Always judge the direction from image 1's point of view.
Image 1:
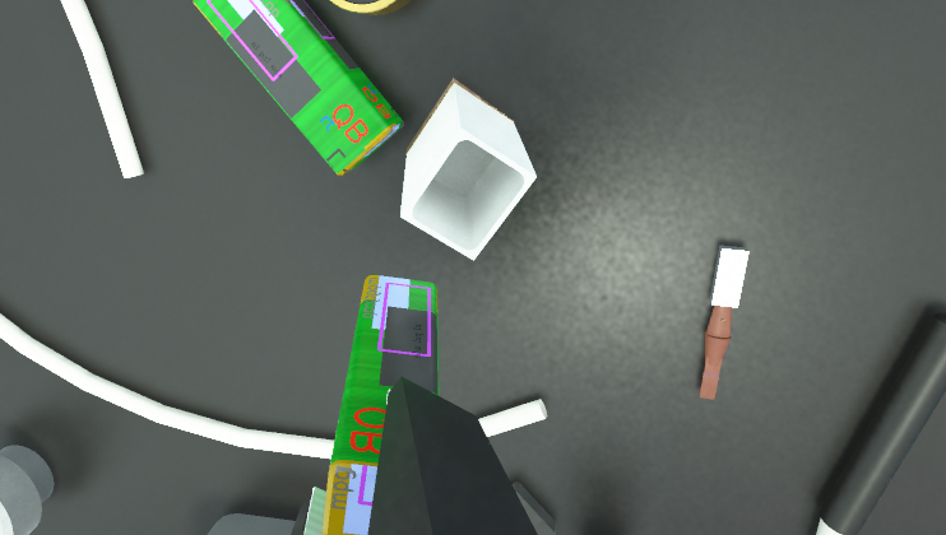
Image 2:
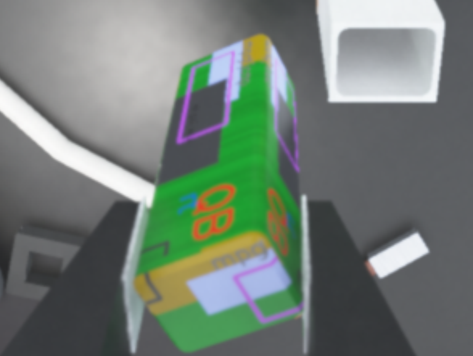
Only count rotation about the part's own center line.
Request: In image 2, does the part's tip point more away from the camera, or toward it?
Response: away
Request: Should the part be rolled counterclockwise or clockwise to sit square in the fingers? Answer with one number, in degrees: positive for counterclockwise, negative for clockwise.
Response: -25
